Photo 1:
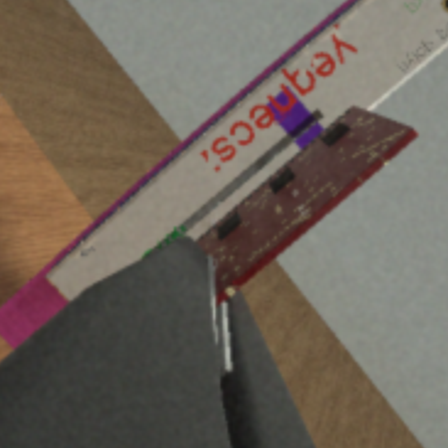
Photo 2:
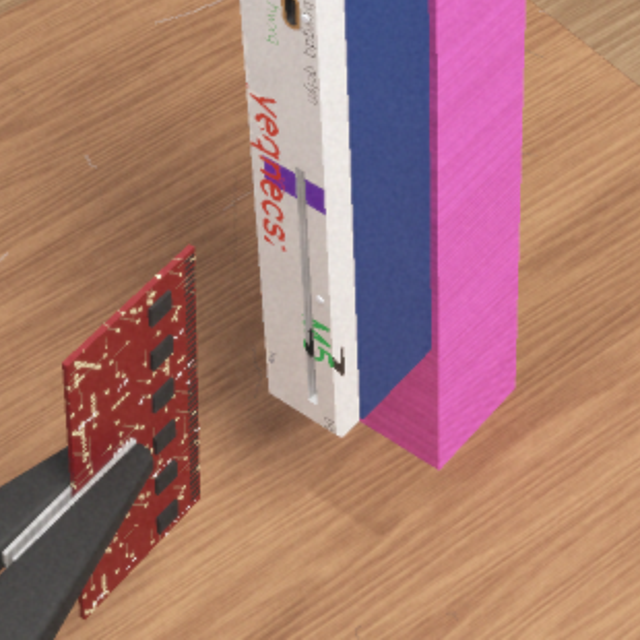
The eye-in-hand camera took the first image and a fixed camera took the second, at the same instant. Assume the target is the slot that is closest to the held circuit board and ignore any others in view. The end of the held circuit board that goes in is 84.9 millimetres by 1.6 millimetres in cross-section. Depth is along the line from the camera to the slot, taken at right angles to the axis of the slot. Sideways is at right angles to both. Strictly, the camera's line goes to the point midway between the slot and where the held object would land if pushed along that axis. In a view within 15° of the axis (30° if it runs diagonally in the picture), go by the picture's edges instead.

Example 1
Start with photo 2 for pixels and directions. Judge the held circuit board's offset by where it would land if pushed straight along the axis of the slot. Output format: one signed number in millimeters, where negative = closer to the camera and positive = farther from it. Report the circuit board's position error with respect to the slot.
-6.3

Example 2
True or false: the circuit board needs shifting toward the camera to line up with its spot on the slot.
False

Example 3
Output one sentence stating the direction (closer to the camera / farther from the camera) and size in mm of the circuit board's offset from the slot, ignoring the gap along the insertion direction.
The circuit board is 6.3 mm closer to the camera.

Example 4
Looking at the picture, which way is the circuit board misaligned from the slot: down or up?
Up

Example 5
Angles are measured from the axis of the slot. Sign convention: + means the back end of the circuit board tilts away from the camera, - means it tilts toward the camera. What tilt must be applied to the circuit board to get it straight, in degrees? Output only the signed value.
+6

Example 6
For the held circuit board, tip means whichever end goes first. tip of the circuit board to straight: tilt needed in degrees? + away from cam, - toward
-6°
